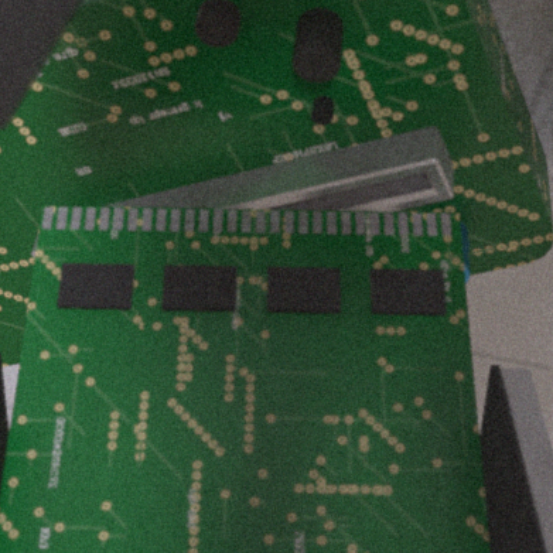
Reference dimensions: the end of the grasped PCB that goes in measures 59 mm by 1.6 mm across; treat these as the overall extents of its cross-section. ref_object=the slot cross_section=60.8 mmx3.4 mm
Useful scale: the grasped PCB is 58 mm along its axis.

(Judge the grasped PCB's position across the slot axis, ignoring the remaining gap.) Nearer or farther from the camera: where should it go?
farther
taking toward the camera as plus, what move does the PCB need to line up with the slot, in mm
-7.1 mm
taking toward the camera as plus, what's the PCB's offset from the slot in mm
+7.1 mm
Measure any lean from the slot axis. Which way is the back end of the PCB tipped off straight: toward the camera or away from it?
The back end is tipped away from the camera.
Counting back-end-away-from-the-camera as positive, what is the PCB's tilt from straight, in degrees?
10.8 degrees
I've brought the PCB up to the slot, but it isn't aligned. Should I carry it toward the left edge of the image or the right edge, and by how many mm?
The left edge, 2.3 mm
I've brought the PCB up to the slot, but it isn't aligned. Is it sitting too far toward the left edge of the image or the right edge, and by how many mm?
The right edge, 2.3 mm
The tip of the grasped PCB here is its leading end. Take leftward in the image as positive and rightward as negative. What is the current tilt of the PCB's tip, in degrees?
5.7°
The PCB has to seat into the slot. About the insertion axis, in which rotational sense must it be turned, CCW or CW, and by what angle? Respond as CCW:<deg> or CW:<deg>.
CCW:24.1
